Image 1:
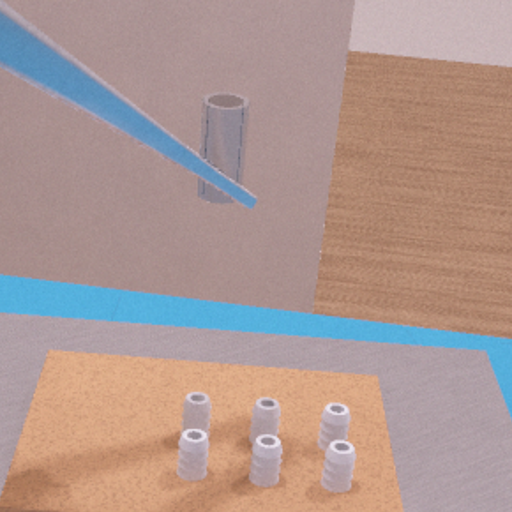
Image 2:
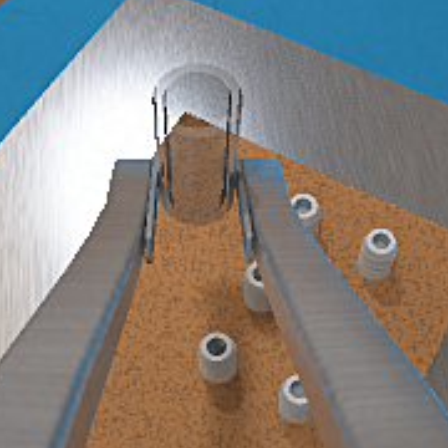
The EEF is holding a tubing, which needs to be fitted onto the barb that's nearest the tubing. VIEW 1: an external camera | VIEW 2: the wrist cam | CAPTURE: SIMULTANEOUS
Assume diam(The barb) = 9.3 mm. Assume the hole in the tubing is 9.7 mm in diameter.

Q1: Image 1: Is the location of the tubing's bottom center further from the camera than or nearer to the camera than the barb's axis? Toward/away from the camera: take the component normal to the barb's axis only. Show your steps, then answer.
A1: Image 1: bottom at (219, 194), barb at (197, 397)
Image 2: bottom at (197, 192), barb at (216, 346)
Let g be the gap along the axis, d the offset away from image 1's camera, and s the offset to the right in image 1
s ≈ 1.7 mm
In image 1 it looks 57.7 mm out along the axis: 0.86 g + 0.51 d = 57.7
In image 2 it looks -0.6 mm across the axis (right is positive): -0.81 d + 0.59 s = -0.6
Solving: g = 65.9 mm, d = 2.0 mm
Answer: Further
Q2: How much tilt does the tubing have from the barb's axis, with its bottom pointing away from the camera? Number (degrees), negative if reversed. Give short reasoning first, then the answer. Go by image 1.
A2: If it were straight, the tubing would be seen about 70° from end-on
It's seen about 66° from end-on
Its rear end leans 70 - 66 = 4° nearer to the camera, so its bottom points further from the camera
Answer: 4
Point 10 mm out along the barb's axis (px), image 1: (199, 370)
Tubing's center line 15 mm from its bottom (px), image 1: (223, 144)
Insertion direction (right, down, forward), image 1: [-0.06, 0.84, 0.54]
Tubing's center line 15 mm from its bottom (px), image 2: (197, 145)
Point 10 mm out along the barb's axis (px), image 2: (214, 330)
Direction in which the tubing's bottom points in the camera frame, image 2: [-0.02, 0.61, 0.79]
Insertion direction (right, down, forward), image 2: [0.04, 0.65, 0.76]
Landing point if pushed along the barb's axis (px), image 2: (213, 337)
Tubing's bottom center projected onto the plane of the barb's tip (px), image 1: (203, 395)
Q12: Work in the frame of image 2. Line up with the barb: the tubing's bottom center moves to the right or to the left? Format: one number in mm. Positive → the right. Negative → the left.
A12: 0.6
